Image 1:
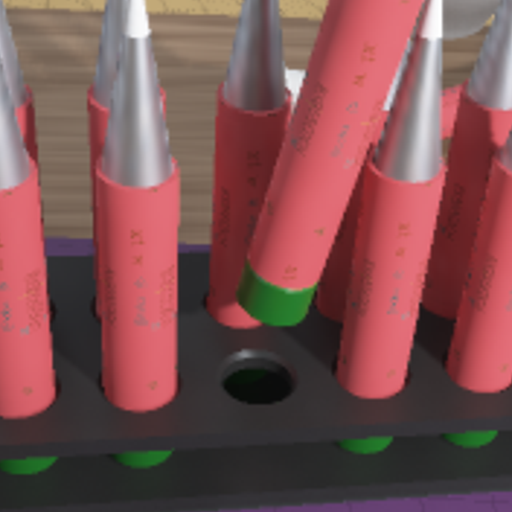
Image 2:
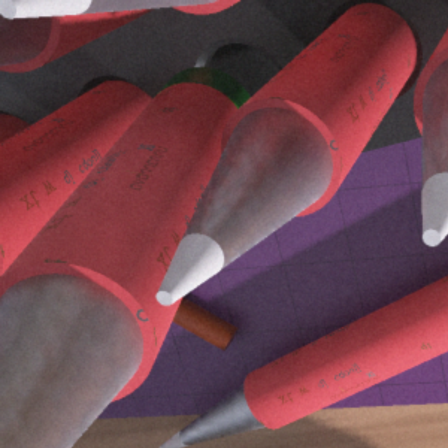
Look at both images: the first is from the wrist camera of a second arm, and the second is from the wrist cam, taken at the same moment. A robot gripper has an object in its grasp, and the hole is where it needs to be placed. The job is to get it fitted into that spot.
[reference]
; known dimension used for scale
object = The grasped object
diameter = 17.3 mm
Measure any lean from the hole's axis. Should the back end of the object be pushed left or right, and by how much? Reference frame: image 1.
Left, 11°

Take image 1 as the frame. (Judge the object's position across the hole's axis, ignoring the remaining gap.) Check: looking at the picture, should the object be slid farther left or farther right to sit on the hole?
Farther left

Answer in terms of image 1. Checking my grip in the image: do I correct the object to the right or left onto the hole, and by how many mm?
Left, 1.6 mm

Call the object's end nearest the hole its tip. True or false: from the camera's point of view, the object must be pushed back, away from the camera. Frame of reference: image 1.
False

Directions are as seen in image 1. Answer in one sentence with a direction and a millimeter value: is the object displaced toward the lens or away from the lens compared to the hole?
It is displaced 1.6 mm away from the lens.
